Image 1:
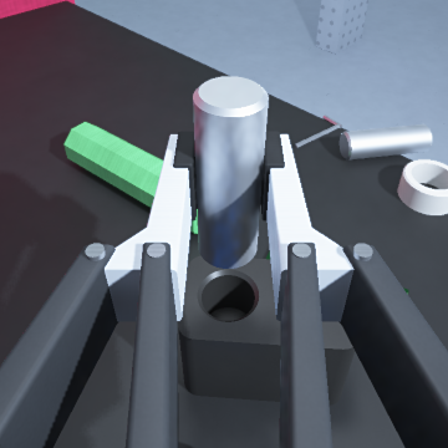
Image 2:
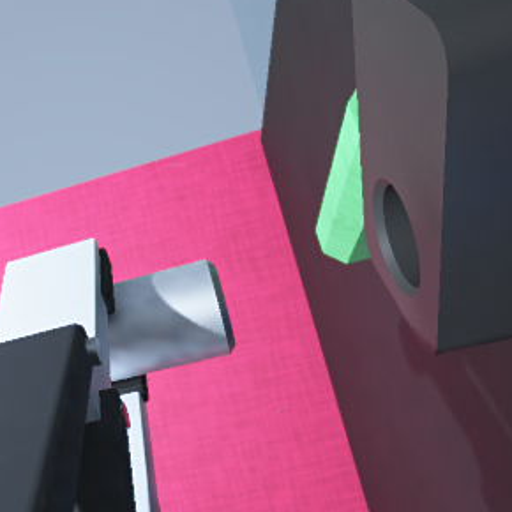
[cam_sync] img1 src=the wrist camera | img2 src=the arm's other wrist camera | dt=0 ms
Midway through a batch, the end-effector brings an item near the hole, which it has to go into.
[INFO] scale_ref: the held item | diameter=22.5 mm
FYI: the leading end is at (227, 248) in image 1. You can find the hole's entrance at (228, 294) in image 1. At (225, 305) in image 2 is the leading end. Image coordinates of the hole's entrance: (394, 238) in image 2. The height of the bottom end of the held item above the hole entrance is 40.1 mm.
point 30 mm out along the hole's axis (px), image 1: (228, 249)
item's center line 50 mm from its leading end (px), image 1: (229, 143)
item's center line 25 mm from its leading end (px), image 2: (119, 330)
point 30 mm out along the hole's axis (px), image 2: (261, 272)
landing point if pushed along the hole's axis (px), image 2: (408, 258)
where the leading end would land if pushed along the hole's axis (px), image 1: (227, 309)
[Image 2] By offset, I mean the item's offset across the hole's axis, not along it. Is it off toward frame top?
No
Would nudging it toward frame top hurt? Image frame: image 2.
No
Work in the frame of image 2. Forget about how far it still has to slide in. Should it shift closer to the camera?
No
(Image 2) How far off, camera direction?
6.1 mm too close to the camera.
